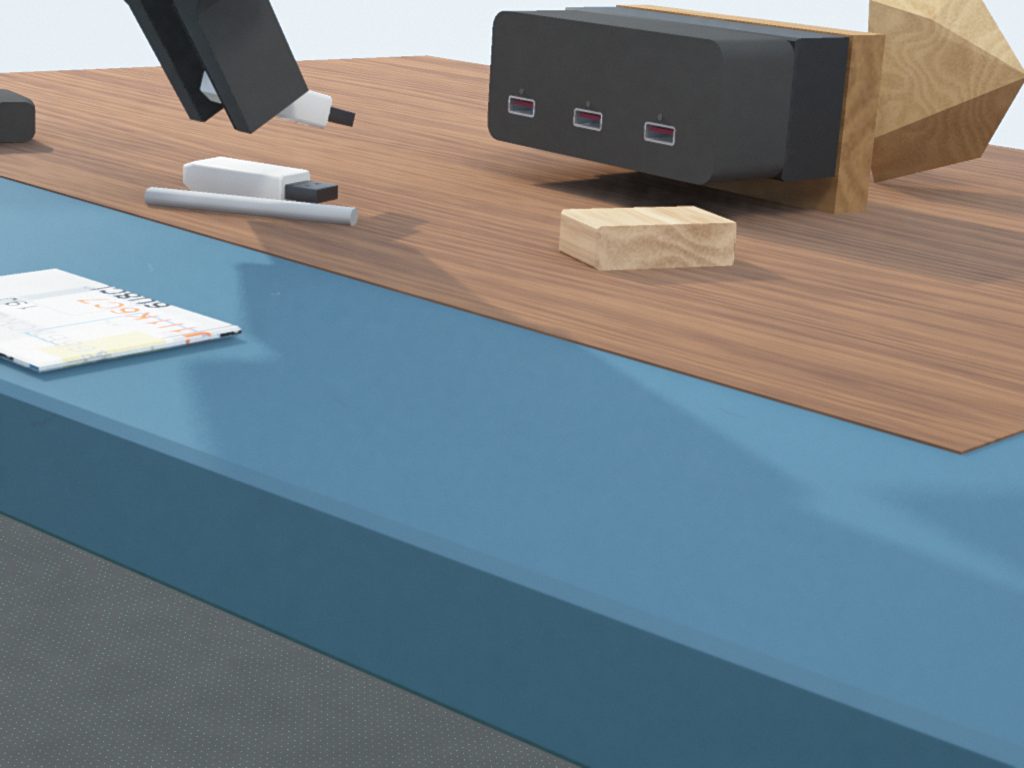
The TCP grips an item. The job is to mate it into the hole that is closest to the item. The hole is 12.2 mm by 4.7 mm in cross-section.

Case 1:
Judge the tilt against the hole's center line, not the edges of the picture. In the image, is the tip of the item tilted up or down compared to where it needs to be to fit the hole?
down

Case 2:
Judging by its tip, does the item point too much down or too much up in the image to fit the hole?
down

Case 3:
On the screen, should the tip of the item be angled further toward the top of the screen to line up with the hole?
Yes

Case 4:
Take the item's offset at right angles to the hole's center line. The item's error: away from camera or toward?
Away from the camera.

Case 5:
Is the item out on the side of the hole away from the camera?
Yes

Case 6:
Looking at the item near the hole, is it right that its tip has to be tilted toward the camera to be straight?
Yes

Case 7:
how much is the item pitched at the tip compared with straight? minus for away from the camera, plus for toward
-6°

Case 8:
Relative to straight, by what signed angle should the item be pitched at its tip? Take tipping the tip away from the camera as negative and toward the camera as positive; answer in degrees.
+6°
